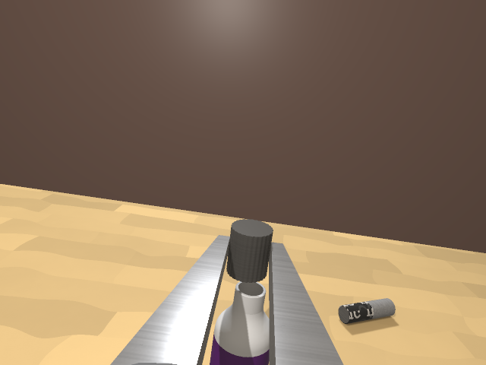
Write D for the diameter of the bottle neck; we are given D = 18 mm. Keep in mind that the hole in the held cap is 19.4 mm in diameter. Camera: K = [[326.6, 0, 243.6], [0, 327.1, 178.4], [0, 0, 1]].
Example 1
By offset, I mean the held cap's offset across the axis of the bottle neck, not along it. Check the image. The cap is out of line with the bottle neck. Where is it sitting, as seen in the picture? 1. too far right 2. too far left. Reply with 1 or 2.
2

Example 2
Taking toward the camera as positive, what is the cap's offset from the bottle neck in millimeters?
3 mm

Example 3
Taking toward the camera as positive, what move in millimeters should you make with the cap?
-3 mm

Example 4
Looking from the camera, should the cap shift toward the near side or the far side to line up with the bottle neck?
Far side
